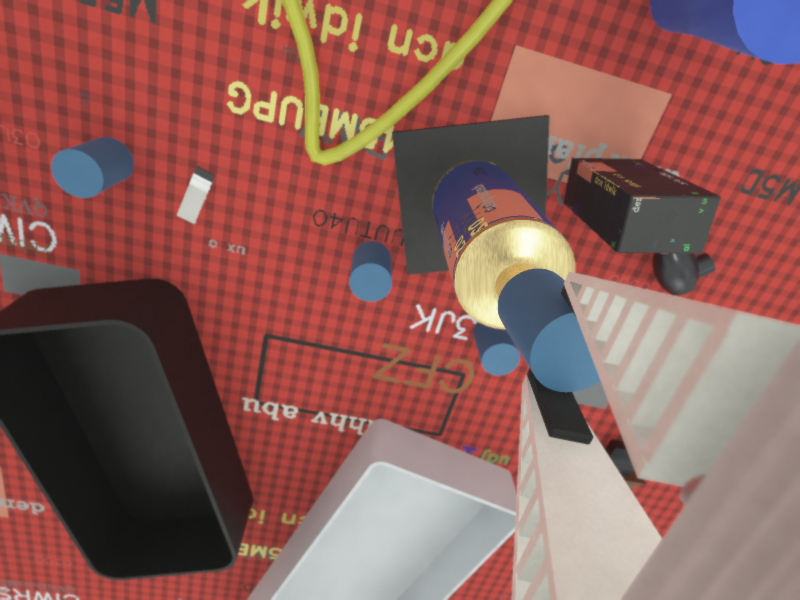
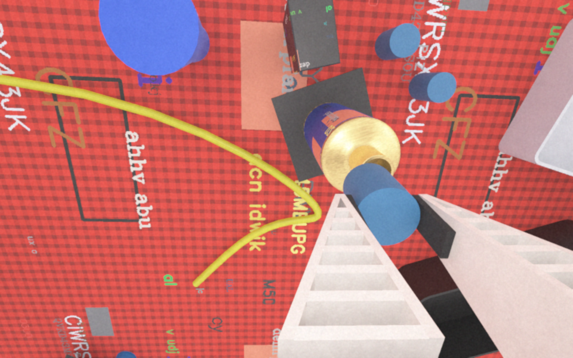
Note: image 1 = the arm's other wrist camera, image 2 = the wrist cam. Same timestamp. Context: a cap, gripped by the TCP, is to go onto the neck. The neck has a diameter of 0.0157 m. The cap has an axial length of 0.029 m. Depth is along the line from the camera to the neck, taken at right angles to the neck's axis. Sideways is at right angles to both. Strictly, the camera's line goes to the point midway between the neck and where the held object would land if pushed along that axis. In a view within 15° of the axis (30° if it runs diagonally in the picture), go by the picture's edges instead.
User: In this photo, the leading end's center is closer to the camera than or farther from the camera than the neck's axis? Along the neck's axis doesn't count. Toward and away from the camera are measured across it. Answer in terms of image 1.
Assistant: Closer
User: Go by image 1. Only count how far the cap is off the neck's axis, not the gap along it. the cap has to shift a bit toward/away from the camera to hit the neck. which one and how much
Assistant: away, 7 mm
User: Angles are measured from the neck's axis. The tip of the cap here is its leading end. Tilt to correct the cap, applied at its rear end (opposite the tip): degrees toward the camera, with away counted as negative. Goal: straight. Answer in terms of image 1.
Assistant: -3°
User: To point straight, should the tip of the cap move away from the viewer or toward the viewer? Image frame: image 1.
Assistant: toward
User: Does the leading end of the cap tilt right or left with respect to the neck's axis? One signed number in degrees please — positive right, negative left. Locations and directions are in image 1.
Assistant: -5
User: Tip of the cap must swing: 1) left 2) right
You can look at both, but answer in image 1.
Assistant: 2
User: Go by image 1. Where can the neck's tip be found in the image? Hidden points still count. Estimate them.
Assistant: (533, 311)
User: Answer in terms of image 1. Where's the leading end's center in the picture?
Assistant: (533, 302)
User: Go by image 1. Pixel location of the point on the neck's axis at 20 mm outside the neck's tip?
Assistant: (553, 349)
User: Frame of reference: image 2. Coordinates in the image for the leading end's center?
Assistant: (367, 186)
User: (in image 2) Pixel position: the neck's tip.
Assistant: (377, 172)
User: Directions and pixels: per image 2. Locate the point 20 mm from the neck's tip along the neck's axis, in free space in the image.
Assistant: (395, 189)
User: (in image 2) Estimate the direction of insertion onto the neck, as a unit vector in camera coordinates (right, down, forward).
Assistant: [-0.05, -0.34, 0.94]
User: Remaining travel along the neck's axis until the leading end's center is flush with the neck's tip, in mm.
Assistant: 7 mm
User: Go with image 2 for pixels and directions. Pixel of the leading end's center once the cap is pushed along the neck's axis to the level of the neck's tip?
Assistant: (362, 181)
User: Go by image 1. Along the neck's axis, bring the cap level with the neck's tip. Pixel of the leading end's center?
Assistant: (527, 292)
